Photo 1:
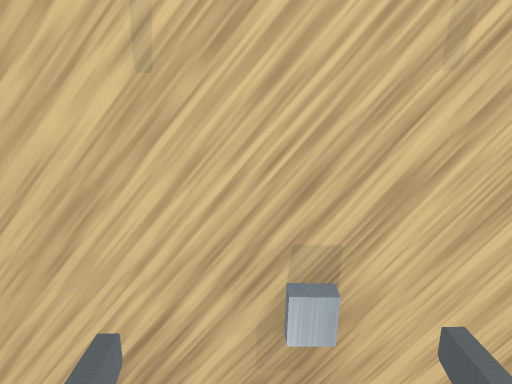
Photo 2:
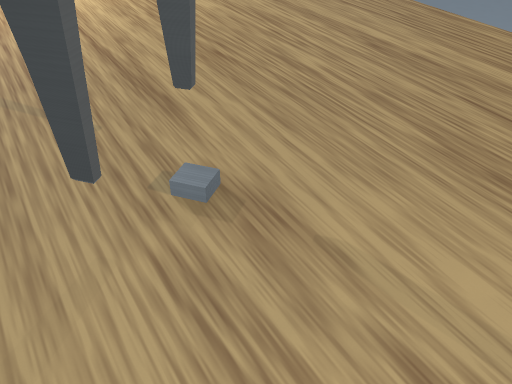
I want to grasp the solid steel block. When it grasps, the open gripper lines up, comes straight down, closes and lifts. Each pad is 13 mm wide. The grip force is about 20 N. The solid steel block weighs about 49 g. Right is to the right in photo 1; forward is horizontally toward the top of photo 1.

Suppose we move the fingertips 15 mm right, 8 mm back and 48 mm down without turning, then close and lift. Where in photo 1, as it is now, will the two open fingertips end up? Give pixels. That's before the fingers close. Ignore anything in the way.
(188, 290) and (425, 286)

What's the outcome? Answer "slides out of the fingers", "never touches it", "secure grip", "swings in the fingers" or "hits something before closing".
secure grip

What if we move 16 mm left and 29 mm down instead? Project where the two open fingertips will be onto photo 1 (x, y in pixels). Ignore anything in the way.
(101, 298) and (368, 293)

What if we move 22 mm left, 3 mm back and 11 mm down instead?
(67, 333) and (364, 327)

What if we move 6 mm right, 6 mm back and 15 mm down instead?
(150, 333) and (435, 328)

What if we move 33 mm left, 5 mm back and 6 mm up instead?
(12, 373) and (342, 366)
